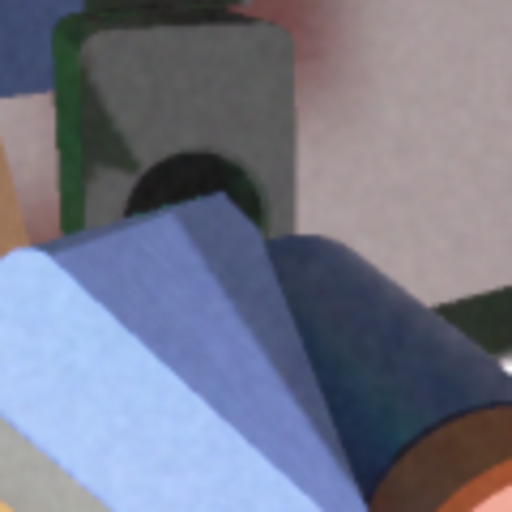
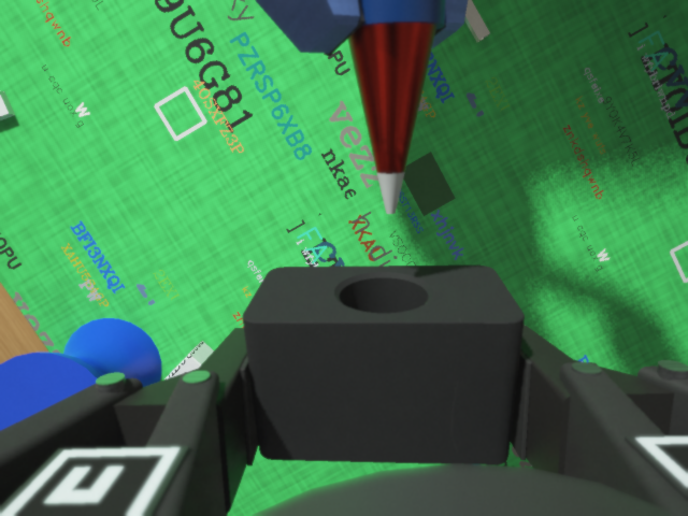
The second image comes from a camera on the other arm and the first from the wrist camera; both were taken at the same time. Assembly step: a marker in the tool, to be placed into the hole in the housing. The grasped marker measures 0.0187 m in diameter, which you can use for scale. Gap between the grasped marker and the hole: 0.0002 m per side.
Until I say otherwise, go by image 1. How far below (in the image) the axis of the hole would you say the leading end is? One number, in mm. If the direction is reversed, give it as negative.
-1.6
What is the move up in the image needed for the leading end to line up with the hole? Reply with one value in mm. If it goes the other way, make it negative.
-1.6
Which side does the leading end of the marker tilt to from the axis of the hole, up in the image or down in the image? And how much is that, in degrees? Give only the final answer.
0°
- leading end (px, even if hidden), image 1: (216, 242)
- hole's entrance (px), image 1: (195, 222)
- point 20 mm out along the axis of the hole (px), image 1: (230, 261)
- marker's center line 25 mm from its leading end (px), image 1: (272, 302)
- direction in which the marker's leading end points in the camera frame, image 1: [-0.26, -0.30, 0.92]
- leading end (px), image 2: (390, 212)
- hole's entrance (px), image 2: (383, 290)
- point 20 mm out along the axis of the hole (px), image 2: (382, 199)
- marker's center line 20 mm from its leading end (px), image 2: (390, 109)
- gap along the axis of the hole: 16.9 mm
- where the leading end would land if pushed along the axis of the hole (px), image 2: (390, 288)
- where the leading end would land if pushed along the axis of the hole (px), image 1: (188, 211)
